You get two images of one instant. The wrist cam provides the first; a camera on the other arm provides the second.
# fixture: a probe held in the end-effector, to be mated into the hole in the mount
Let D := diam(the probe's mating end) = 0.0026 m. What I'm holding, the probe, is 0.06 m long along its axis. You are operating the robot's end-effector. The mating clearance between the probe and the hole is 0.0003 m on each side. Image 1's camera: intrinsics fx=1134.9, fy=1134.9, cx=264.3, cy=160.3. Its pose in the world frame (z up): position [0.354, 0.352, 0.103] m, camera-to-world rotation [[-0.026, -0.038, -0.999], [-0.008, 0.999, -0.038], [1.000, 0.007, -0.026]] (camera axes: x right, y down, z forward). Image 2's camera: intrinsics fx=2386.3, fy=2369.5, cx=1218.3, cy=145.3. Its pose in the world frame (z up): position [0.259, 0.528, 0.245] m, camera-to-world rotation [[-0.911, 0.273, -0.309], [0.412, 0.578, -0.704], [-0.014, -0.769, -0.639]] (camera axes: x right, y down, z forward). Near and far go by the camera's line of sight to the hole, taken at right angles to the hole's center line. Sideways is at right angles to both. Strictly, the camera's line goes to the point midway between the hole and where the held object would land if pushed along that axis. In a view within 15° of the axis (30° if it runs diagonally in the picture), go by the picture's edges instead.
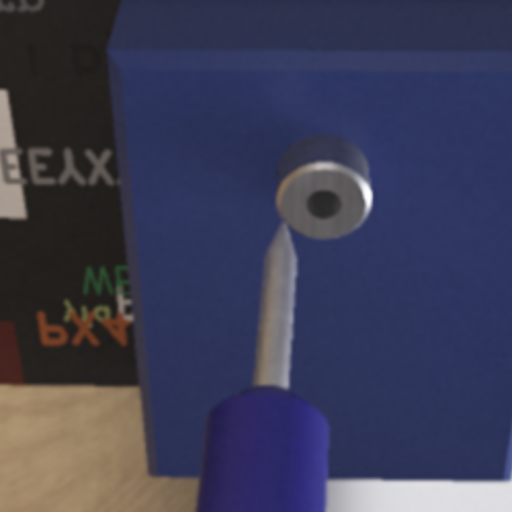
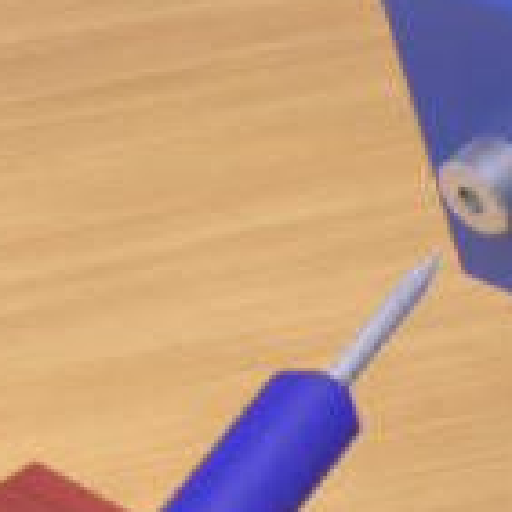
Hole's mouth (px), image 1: x=323, y=204
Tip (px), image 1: x=283, y=223
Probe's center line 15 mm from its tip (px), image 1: x=271, y=375
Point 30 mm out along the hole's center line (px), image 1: x=331, y=479
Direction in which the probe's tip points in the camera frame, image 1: [0.07, -0.71, 0.70]
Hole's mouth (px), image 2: x=470, y=201
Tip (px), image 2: x=438, y=252
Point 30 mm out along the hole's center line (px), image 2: x=211, y=411
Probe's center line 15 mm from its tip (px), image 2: x=343, y=369
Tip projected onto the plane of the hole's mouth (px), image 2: x=470, y=225
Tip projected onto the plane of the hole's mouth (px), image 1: x=283, y=194

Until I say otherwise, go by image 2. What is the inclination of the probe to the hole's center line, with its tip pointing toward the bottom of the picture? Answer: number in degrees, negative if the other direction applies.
-10

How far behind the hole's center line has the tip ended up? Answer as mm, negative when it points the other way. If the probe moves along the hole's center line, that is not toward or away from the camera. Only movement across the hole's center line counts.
3

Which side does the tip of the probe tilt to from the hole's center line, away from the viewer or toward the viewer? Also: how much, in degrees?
Away, 6°

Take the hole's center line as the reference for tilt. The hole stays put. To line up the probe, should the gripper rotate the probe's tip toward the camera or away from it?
Rotate the tip 6° toward the camera.

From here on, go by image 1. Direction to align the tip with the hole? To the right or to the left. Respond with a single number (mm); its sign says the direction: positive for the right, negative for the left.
3

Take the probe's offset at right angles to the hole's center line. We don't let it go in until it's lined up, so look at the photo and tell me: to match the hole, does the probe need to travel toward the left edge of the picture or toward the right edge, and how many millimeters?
Toward the right edge, 3 mm
